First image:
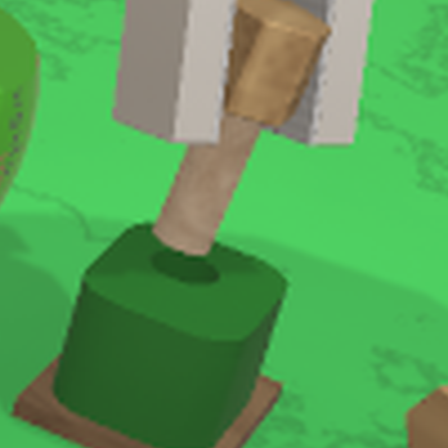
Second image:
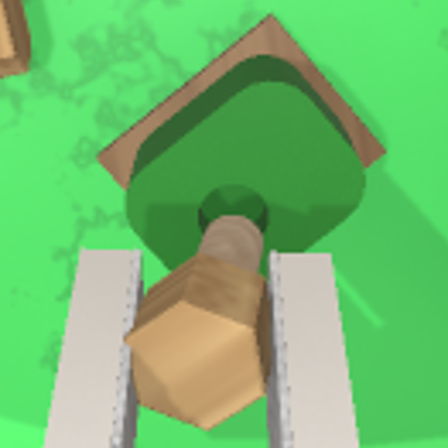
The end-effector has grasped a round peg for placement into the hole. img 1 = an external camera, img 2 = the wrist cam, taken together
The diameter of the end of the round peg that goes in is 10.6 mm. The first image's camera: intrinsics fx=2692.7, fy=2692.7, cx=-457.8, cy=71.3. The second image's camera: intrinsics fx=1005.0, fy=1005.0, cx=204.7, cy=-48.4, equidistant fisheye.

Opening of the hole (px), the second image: (233, 217)
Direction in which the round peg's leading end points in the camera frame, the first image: [-0.29, 0.89, 0.36]
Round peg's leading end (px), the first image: (180, 240)
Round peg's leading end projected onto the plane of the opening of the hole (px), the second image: (232, 235)
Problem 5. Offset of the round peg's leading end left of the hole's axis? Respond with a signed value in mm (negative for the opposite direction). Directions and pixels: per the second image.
0
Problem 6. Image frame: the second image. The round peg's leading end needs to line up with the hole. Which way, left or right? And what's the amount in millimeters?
0 mm
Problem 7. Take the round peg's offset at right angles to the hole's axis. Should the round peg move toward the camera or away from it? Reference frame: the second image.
toward
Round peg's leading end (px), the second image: (233, 242)
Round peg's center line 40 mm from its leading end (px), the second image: (201, 348)
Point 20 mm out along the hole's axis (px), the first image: (214, 169)
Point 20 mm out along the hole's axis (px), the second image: (235, 261)
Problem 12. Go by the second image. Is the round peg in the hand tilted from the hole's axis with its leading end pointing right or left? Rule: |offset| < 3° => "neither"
Right
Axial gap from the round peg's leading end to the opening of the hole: 4 mm
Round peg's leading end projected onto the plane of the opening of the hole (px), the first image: (175, 258)
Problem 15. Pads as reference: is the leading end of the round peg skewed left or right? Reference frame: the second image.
Right
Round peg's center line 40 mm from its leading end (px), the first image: (265, 43)
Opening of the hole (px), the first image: (184, 267)
